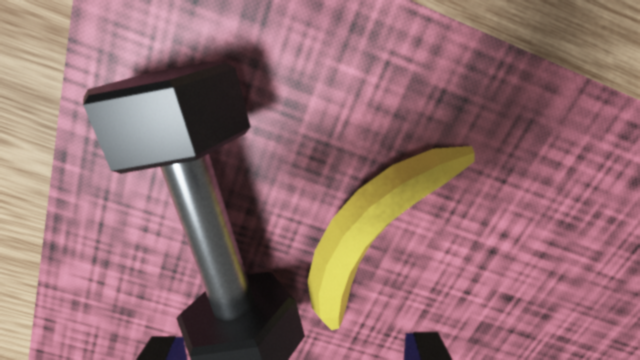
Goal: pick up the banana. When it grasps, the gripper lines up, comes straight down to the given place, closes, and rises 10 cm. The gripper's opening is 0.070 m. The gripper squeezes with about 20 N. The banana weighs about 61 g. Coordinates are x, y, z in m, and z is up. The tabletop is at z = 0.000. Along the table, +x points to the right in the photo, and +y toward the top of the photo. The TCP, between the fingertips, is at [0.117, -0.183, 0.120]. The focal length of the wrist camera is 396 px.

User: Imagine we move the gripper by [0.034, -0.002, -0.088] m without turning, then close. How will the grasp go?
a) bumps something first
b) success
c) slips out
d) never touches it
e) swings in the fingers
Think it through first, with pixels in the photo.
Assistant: Open fingertips: [302, 226] and [435, 224]
Their height above the table: 0.033 m
Way in: clear.
Between the pads: nothing. They close 0.008 m short of it.
Answer: d

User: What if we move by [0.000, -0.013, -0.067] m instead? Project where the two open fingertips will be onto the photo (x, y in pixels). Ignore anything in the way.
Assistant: [232, 267] and [374, 264]
